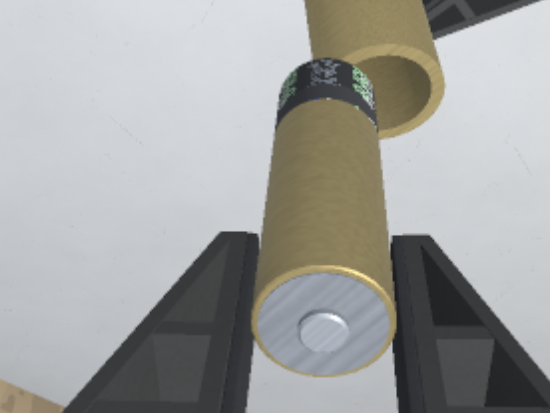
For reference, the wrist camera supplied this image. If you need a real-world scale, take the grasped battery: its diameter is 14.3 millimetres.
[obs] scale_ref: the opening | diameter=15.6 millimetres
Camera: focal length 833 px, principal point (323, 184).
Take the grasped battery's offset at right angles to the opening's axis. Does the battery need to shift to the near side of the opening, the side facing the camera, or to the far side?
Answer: far
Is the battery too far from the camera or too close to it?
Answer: Too close to the camera, by 4.0 mm.
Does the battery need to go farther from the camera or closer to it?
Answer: Farther from the camera, by 4.0 mm.
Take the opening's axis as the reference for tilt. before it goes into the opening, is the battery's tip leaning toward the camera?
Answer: no
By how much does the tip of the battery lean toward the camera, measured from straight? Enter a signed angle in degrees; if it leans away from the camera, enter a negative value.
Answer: -18°
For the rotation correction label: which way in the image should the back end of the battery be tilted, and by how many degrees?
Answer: Right, 3°
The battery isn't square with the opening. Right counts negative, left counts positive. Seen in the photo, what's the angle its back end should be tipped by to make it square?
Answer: -3°
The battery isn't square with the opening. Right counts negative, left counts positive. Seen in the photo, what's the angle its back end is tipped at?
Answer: 3°
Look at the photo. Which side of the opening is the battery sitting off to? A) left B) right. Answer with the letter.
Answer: A
